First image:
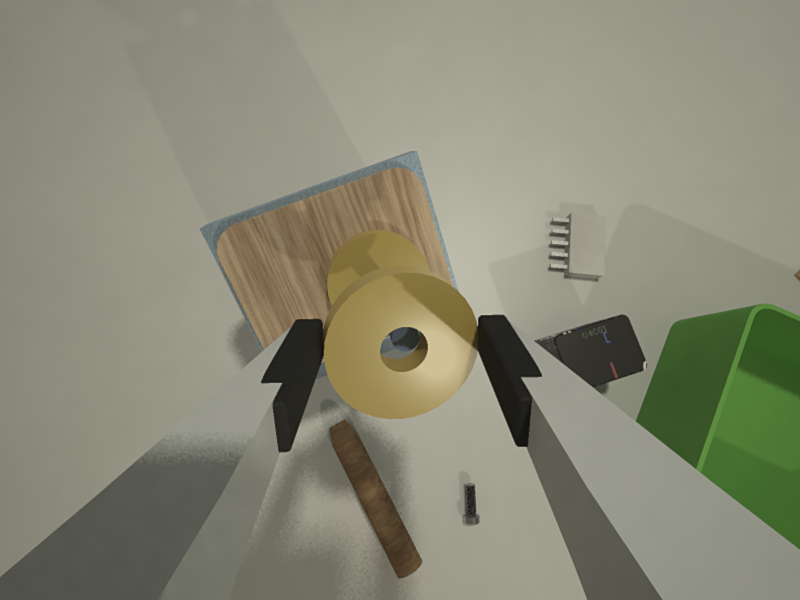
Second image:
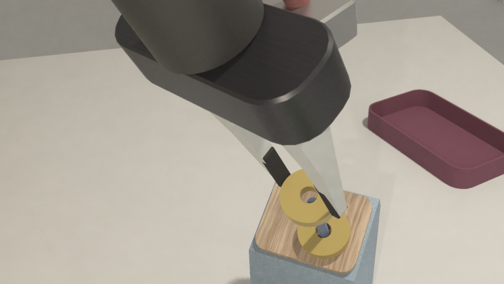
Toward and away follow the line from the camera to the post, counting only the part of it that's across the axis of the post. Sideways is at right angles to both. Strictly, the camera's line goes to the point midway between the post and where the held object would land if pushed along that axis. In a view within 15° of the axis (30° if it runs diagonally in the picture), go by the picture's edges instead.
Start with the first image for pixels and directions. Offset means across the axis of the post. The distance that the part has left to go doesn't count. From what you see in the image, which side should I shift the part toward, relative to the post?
The right

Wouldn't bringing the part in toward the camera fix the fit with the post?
No

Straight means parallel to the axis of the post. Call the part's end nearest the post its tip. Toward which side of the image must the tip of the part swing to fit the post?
Right

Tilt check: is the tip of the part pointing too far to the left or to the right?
left
